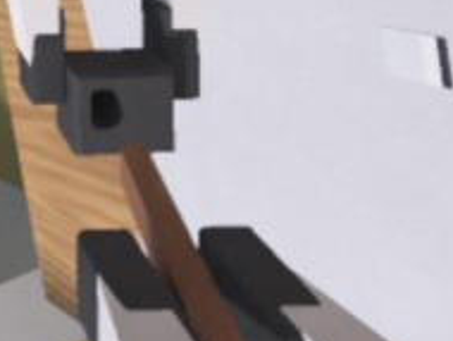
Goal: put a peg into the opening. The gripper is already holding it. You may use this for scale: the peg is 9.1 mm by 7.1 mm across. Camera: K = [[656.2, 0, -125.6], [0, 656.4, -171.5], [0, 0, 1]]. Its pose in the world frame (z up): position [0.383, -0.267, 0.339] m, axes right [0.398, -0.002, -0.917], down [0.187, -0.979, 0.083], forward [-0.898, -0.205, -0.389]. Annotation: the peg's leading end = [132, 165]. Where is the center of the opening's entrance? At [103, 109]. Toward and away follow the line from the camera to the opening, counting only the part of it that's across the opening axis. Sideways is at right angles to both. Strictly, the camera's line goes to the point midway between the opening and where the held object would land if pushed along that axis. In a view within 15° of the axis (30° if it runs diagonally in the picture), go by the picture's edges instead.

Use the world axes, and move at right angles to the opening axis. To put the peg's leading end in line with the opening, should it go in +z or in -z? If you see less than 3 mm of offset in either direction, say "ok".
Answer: ok
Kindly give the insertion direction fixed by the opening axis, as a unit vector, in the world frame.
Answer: [-0.91, -0.19, -0.37]
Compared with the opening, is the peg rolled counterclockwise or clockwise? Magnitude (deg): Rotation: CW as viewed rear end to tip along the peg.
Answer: Clockwise, 1°
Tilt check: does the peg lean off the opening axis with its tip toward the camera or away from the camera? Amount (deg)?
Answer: Away, 7°
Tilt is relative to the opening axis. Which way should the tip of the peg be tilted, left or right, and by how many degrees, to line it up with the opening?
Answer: Left, 8 degrees
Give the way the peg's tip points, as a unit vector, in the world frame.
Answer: [-0.82, -0.20, -0.54]
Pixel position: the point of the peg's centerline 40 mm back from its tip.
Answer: [189, 298]
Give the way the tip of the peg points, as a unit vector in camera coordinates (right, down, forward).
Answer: [0.17, -0.01, 0.99]
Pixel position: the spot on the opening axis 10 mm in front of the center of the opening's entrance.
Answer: [119, 128]
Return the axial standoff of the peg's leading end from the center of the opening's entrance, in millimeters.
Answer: 22.6 mm
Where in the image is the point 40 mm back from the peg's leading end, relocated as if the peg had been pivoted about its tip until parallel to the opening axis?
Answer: [240, 303]
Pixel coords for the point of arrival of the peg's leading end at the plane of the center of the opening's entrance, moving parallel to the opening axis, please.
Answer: [95, 117]
